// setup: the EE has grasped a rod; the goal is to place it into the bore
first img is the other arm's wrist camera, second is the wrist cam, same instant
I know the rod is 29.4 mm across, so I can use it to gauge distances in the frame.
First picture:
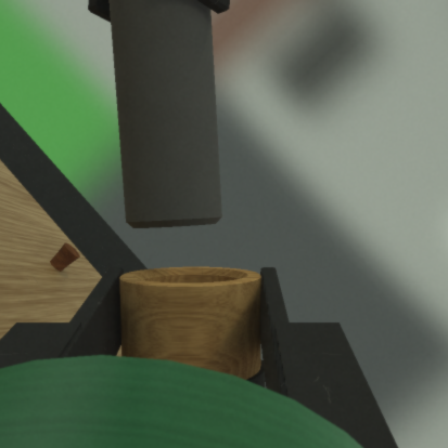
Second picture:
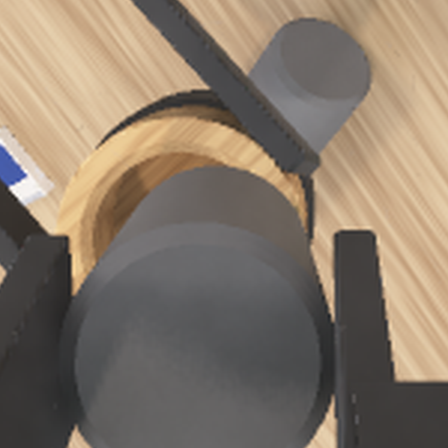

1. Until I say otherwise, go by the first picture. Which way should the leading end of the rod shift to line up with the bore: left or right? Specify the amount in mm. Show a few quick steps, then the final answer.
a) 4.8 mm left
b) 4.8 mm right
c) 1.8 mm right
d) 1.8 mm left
Leading end at (174, 225), bore at (191, 274)
Gap along the axis ≈ 14.6 mm
Pushed straight in, it lands at (175, 272)
Its miss has a component of 15.7 px left
Scale that way ≈ 3.28 px/mm
Offset = 15.7 / 3.28 = 4.8 mm
Final answer: b
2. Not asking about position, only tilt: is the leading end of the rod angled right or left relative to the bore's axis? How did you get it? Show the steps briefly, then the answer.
Leading end at (174, 225)
50 mm back along its center line: (163, 57)
If it were straight, that would be at (172, 56)
The difference has a component of 8.8 px left
At about 3.4 px/mm, that's 8.8 / 3.4 = 2.6 mm
Its tail end leans asin(2.6 / 50) = 3° that way, so its leading end points right
Final answer: right
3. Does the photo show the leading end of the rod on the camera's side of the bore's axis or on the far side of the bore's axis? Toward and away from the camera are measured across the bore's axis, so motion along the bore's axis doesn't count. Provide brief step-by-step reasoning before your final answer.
Leading end at (174, 225), bore at (191, 274)
Gap along the axis ≈ 14.6 mm
Pushed straight in, it lands at (175, 272)
Its miss has a component of 2.1 px away from the camera
Scale that way ≈ 0.42 px/mm
Offset = 2.1 / 0.42 = 5.0 mm
Final answer: far side
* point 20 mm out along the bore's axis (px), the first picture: (190, 208)
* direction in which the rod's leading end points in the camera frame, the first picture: [0.05, 0.99, 0.11]
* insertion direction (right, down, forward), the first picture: [0.00, 0.99, 0.12]
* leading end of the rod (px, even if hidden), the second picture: (216, 256)
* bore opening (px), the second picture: (180, 242)
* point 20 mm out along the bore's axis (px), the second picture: (169, 264)
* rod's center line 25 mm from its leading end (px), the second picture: (212, 282)
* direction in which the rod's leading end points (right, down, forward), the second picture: [-0.06, -0.11, 0.99]
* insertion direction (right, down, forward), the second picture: [-0.02, -0.14, 0.99]
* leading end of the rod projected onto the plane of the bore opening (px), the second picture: (222, 241)
